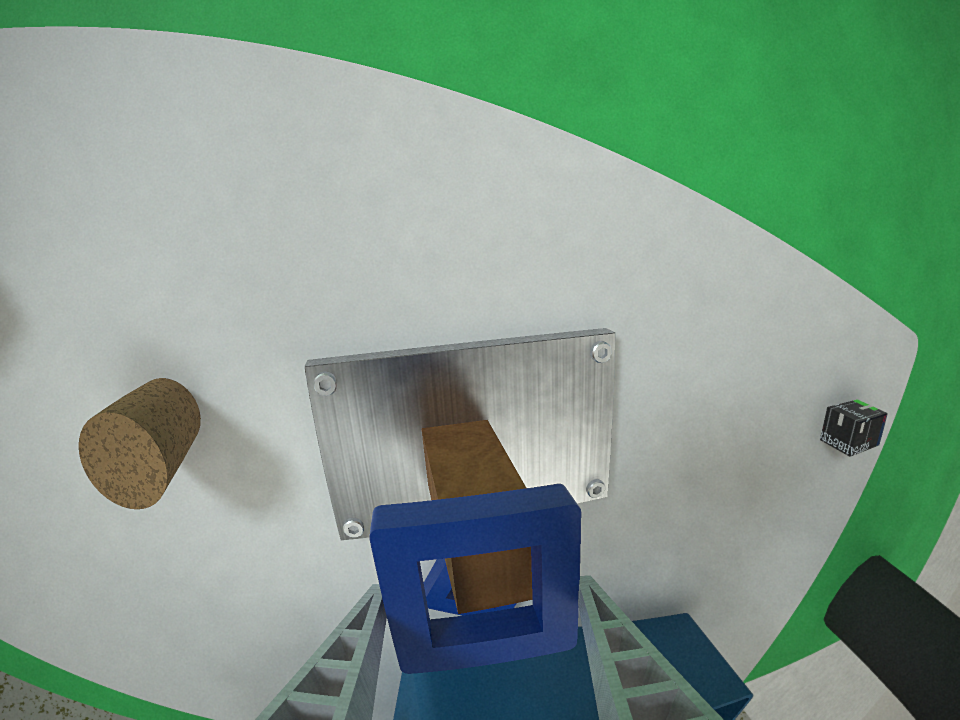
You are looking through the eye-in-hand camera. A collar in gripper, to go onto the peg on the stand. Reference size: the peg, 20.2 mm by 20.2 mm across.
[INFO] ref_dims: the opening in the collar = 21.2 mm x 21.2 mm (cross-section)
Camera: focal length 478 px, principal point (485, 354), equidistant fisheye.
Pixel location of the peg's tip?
(502, 573)
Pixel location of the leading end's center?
(477, 573)
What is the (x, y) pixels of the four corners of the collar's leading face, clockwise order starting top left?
(371, 505), (566, 481), (565, 622), (401, 645)
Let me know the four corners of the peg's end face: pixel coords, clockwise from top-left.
(449, 544), (549, 526), (547, 596), (458, 614)
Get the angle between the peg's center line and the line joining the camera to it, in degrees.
44 degrees
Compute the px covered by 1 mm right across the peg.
4.8
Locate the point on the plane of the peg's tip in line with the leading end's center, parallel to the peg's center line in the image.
(473, 559)
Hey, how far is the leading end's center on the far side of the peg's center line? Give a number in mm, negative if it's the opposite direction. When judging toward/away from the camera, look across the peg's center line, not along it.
-6.2
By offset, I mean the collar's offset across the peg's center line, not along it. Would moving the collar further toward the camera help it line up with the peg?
No
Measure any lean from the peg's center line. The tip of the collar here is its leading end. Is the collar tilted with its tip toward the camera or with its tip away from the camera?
It's tilted 6° with its tip away from the camera.
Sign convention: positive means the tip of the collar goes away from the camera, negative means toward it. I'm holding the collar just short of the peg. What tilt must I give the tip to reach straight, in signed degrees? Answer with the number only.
-6
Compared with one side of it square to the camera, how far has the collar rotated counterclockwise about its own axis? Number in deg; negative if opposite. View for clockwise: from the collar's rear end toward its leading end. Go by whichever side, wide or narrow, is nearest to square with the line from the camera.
-6
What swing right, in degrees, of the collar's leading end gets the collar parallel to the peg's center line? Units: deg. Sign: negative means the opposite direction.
-3
